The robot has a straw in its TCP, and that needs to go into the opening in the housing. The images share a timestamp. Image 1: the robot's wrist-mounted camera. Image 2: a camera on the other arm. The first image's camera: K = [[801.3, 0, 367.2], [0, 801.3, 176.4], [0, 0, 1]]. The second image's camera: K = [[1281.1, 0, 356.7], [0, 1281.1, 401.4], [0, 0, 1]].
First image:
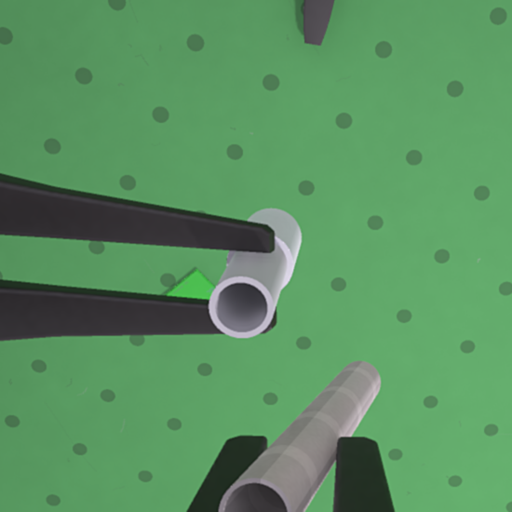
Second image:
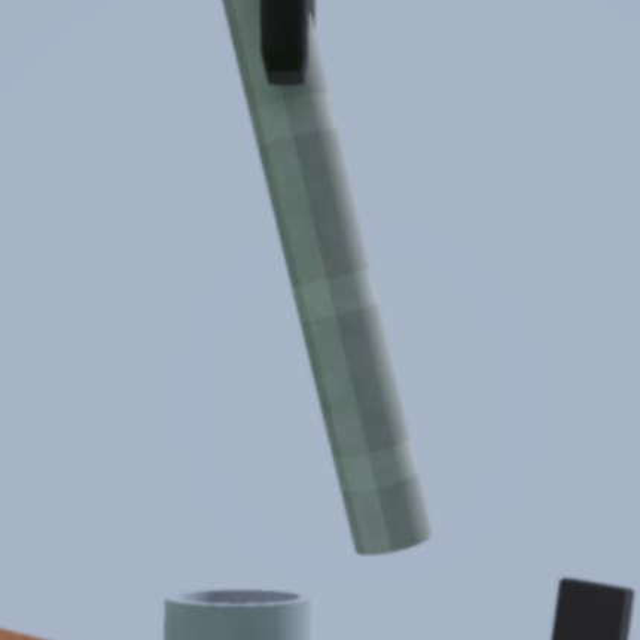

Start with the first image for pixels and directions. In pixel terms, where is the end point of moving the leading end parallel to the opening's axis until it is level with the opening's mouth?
(360, 375)

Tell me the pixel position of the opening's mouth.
(241, 307)

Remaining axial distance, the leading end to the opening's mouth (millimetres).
3 mm

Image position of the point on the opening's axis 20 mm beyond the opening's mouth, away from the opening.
(225, 344)

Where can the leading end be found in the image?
(359, 381)

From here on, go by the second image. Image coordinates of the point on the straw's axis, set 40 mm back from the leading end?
(310, 191)

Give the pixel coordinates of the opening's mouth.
(239, 596)

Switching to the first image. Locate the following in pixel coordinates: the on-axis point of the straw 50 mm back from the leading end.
(309, 447)

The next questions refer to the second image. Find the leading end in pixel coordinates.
(393, 542)

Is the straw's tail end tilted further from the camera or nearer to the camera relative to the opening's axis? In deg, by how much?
nearer, 9°

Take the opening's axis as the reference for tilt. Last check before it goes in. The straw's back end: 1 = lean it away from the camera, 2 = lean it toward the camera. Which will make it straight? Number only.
1

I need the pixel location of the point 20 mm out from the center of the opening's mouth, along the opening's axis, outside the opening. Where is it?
(241, 380)

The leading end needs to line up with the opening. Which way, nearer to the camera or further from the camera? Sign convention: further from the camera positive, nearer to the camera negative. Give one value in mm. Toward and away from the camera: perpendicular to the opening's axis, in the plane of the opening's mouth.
-25

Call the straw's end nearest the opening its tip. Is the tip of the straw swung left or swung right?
It's swung right.

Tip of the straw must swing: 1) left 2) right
1

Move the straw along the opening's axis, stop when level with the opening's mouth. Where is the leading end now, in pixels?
(393, 571)
